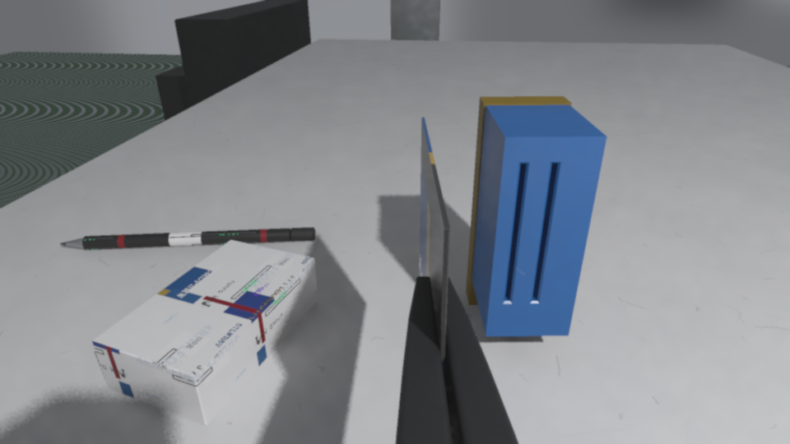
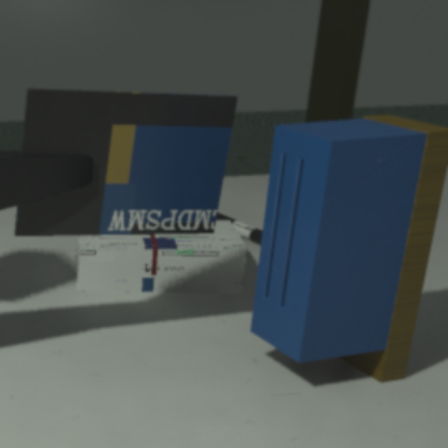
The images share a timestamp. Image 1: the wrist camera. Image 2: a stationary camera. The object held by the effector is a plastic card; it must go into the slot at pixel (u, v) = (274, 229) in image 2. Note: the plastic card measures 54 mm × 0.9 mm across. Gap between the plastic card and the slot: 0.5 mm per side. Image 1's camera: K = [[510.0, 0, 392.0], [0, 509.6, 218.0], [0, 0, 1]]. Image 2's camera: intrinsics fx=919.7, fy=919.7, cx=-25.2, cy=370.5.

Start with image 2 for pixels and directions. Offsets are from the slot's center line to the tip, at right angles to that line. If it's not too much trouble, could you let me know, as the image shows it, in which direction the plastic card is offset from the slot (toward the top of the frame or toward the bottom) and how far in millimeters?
Toward the top of the frame, 25.2 mm
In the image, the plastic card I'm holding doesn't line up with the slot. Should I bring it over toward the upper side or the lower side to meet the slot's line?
lower
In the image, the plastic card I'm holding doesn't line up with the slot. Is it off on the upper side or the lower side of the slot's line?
upper
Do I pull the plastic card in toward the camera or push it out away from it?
Pull it in toward the camera, 27.1 mm.
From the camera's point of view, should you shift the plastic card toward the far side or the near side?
The near side
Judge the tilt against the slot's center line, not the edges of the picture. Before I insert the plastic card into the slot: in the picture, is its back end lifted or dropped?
Lifted
